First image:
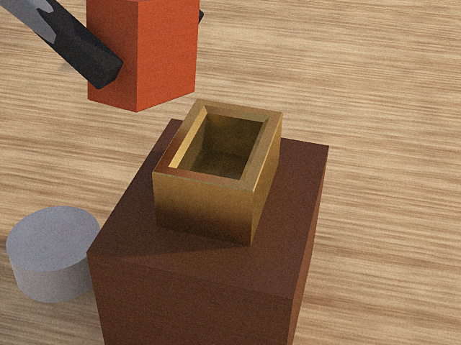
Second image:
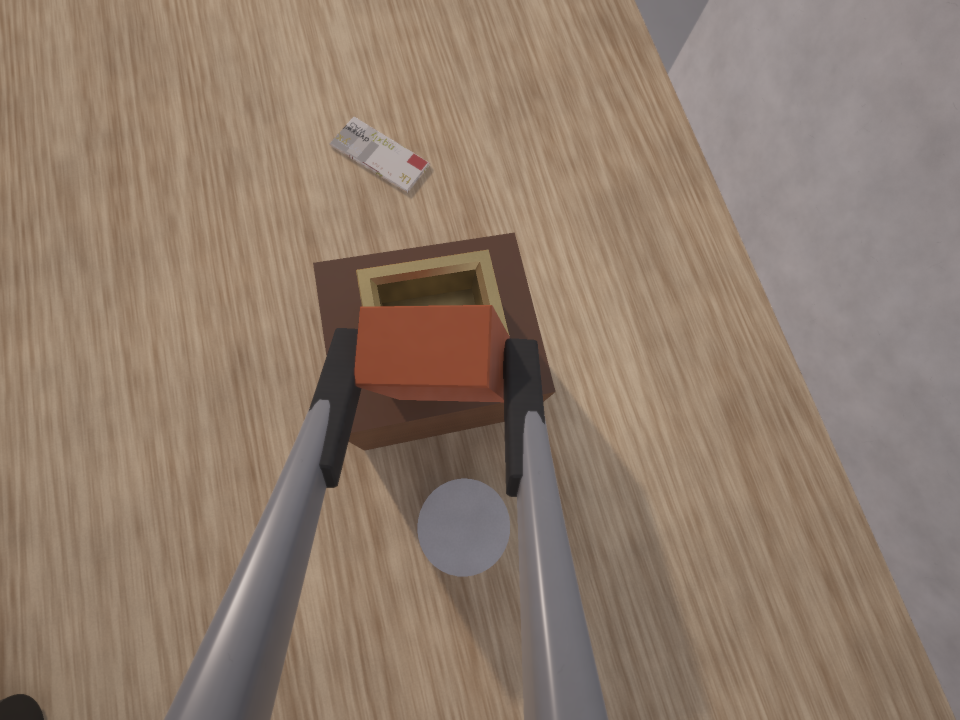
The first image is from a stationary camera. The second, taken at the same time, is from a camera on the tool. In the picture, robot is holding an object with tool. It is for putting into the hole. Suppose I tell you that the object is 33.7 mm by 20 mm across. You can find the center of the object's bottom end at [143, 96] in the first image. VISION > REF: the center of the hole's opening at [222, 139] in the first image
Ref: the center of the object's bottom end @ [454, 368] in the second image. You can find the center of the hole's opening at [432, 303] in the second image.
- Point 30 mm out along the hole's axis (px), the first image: [223, 63]
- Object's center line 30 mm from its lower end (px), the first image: [145, 6]
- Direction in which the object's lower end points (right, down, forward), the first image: [-0.08, 0.92, 0.39]
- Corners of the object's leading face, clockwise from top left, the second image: [405, 338], [508, 338], [506, 400], [401, 398]
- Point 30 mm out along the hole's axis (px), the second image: [431, 264]
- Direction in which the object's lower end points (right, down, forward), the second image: [0.19, 0.19, 0.97]
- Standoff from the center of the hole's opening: 14 mm
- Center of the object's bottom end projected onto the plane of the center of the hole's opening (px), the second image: [452, 378]
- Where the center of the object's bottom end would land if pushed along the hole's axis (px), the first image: [146, 129]
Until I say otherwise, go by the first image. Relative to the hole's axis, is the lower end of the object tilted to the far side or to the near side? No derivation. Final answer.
Near side
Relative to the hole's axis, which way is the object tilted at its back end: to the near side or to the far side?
Far side
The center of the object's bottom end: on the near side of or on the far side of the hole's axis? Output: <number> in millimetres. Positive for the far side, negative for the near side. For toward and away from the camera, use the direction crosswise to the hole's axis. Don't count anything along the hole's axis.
8
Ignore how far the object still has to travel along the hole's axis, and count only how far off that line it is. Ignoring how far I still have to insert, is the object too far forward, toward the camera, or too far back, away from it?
It's too far back.
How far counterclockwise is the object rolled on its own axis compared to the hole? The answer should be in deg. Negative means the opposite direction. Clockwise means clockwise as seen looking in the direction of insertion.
-15
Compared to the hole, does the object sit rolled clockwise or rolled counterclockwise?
Clockwise
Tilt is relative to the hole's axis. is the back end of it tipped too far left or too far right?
right
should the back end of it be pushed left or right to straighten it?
left
